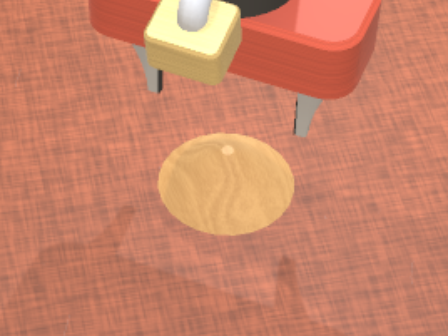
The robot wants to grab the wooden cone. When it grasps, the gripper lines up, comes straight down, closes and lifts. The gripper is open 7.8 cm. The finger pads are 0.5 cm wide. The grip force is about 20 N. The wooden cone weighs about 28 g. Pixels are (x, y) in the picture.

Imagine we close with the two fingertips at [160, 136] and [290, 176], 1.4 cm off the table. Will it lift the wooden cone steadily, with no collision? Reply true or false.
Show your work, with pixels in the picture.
Way in: clear.
The fingers overlap it by 1.2 cm from their tips.
They meet a corner or a slope.
That's too steep for friction to hold.
Answer: false
